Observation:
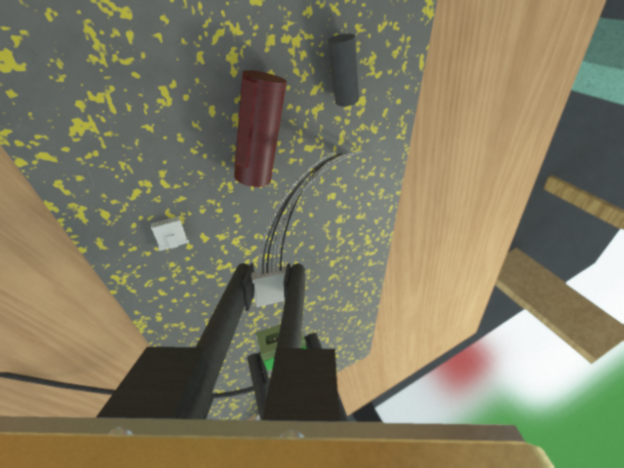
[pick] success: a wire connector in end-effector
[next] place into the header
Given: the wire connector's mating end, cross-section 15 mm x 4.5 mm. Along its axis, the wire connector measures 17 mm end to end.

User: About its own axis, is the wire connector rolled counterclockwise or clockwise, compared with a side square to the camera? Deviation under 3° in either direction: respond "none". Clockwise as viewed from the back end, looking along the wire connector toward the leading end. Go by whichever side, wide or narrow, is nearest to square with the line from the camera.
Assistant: counterclockwise
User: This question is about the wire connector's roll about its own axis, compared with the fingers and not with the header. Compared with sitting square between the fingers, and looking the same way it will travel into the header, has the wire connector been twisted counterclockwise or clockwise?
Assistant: counterclockwise
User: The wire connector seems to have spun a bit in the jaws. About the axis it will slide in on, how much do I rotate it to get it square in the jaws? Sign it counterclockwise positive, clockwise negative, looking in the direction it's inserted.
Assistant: -21°
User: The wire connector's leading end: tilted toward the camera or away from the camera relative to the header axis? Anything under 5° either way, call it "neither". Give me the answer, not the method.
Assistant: toward
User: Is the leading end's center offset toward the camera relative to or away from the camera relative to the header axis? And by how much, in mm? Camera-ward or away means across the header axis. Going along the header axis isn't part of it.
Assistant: 4 mm away
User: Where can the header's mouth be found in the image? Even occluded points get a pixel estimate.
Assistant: [279, 336]
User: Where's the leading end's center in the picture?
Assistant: [271, 300]
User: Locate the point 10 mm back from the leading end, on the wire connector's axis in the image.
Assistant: [270, 284]
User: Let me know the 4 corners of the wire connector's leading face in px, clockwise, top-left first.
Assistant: [254, 301], [285, 294], [288, 300], [256, 307]
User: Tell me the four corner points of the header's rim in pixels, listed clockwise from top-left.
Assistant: [264, 336], [292, 326], [295, 335], [266, 345]
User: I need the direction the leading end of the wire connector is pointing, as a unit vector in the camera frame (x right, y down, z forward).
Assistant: [-0.02, 0.86, 0.51]
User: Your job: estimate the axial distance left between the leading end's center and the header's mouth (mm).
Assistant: 29
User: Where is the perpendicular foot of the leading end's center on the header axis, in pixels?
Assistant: [272, 309]
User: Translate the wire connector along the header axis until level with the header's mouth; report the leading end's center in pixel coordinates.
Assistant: [279, 328]
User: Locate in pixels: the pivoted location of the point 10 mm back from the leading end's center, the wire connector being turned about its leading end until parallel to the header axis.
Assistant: [268, 289]
